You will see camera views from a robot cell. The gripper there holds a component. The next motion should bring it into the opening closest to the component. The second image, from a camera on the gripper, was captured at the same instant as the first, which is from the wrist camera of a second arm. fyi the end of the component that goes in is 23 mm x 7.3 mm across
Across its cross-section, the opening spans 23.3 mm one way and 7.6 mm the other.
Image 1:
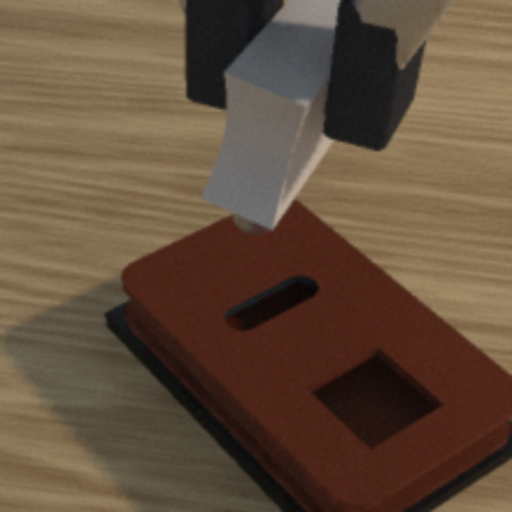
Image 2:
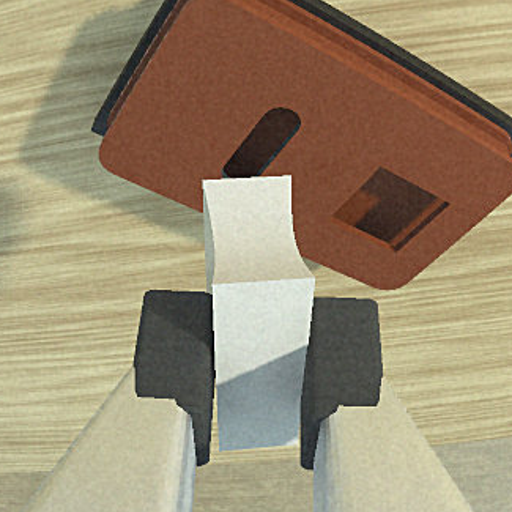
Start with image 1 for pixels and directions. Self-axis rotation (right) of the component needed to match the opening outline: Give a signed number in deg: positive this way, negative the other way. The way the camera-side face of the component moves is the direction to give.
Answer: -30
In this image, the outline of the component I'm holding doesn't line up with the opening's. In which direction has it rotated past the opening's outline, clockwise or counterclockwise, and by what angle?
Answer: Counterclockwise, 30°.
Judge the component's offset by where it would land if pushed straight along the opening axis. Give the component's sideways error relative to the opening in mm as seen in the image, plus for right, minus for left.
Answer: -2.4 mm
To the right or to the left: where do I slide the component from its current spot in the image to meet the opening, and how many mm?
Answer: To the right, 2.4 mm
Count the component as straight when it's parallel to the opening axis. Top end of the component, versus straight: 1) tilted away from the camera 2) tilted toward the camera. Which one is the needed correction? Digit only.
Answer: 2
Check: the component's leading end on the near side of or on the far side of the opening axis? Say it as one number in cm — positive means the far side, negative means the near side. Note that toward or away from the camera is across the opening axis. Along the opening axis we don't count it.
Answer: 0.08
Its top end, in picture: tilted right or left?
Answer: right
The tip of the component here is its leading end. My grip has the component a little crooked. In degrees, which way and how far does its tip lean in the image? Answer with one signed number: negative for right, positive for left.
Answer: 9°
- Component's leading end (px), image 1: (267,201)
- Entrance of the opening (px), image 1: (271,302)
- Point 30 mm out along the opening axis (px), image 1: (282,173)
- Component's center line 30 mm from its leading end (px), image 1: (310,38)
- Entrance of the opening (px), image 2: (259,149)
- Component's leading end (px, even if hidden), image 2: (240,235)
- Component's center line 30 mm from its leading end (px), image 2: (260,371)
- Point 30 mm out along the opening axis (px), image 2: (253,263)
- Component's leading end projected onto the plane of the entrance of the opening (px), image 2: (247,148)
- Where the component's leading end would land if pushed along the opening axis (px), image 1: (260,299)
